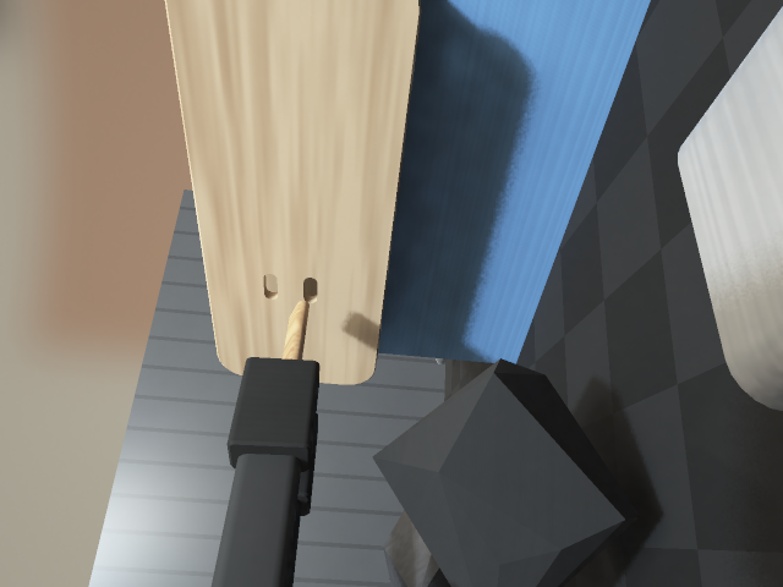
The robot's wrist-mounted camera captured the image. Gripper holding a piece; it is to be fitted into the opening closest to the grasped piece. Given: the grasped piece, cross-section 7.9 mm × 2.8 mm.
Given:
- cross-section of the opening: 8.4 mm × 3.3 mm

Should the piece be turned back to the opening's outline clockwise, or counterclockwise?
counterclockwise
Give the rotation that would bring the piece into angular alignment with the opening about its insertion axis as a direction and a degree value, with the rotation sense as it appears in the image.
anticlockwise 21.7 deg
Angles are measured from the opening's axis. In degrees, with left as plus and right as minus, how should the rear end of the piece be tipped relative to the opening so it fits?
+2.1°
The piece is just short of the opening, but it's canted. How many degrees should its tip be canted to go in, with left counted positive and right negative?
-2.1°
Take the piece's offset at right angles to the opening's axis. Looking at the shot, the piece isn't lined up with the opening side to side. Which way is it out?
Left
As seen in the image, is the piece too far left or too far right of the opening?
Too far left
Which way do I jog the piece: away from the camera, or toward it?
toward
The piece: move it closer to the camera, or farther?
Closer
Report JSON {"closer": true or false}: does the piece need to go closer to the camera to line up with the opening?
{"closer": true}
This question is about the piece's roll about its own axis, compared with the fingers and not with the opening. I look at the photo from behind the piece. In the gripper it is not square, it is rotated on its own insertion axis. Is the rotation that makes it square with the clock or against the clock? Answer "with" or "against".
against
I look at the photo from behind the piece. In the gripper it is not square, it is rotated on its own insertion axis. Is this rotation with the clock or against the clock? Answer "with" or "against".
with
